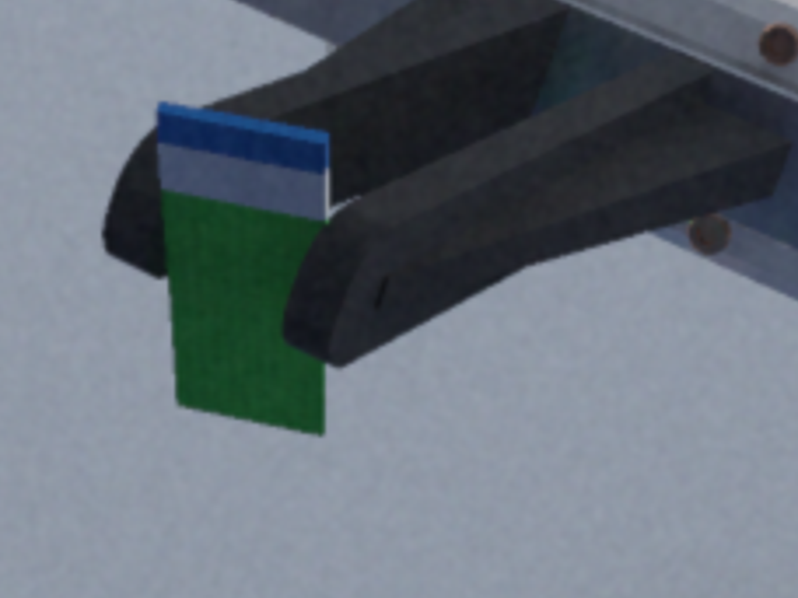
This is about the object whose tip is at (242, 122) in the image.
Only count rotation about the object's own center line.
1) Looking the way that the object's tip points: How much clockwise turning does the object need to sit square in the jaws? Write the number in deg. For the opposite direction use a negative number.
-17.2
